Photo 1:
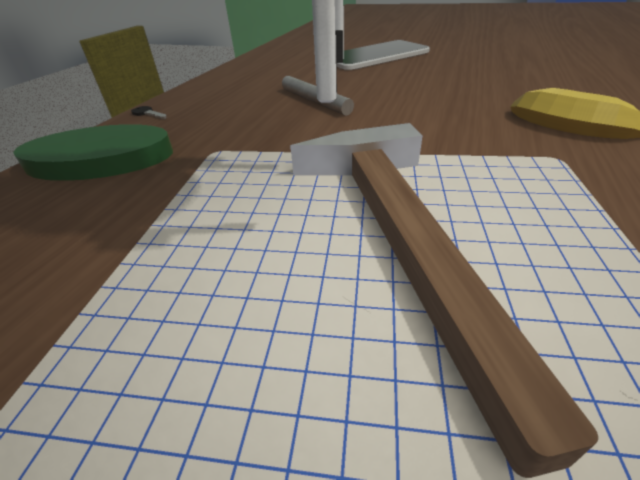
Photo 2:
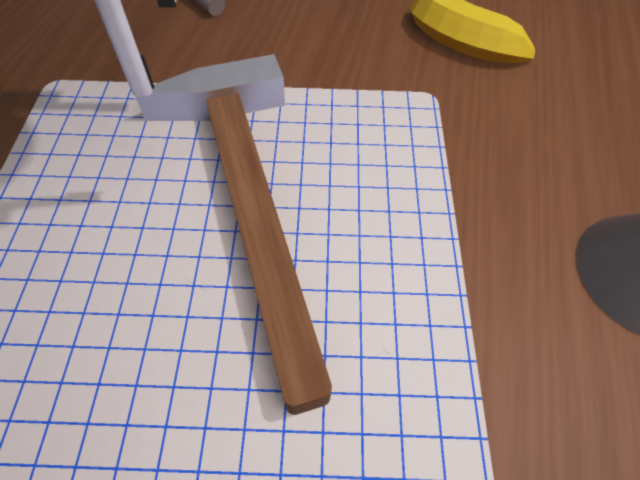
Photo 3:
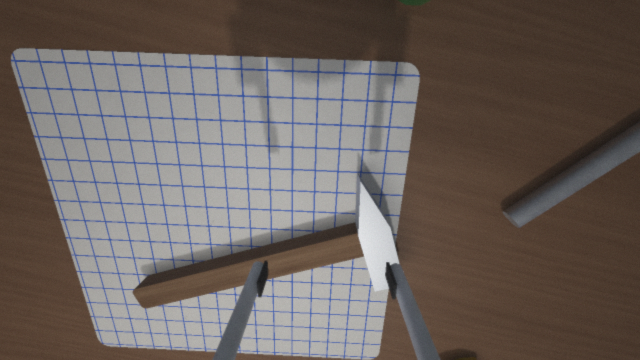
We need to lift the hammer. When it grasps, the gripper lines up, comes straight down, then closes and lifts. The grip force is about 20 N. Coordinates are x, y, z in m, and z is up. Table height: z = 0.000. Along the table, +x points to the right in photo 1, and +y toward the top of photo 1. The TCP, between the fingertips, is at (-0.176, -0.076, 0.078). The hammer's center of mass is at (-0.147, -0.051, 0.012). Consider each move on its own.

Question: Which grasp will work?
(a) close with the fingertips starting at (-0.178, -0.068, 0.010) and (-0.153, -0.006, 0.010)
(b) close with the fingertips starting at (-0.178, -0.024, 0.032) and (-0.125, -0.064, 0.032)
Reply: (a)
